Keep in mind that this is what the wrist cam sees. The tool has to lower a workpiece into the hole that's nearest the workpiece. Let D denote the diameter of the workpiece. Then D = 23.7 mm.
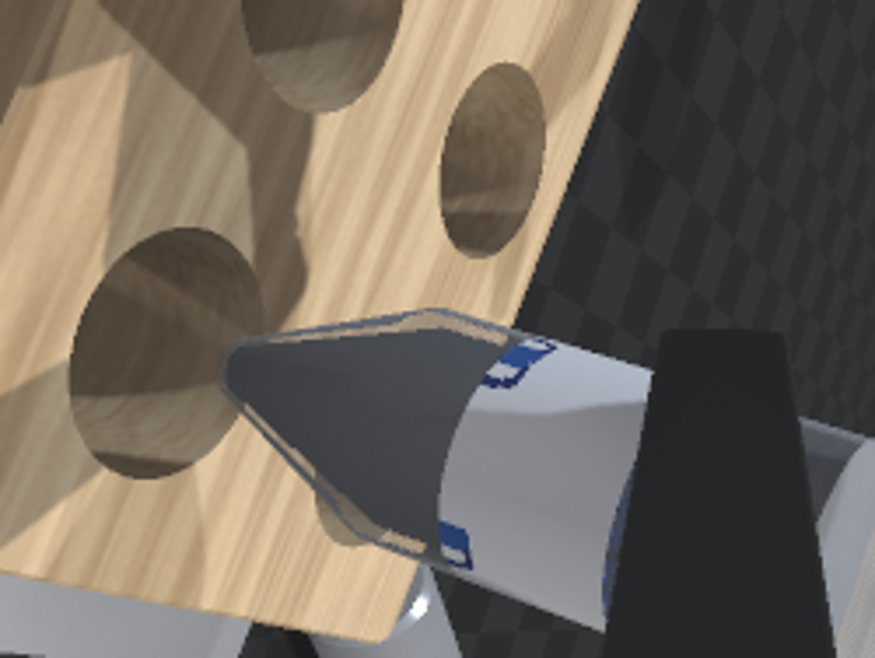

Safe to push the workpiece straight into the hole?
Yes. It's lined up and straight, so guide it straight in.
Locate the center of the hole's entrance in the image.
(174, 355)
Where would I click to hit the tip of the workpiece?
(236, 367)
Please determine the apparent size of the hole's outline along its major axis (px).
260 px
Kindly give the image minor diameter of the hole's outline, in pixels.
185 px
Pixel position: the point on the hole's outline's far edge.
(254, 382)
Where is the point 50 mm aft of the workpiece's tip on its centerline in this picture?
(680, 518)
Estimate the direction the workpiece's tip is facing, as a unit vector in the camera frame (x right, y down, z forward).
[-0.91, -0.31, 0.29]
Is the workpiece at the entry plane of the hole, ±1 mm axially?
no
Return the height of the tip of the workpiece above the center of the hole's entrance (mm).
7 mm
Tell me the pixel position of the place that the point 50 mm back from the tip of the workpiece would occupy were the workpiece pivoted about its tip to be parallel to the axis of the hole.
(680, 518)
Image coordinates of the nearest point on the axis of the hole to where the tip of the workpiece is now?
(229, 374)
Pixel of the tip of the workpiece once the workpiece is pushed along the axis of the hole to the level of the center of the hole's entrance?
(182, 348)
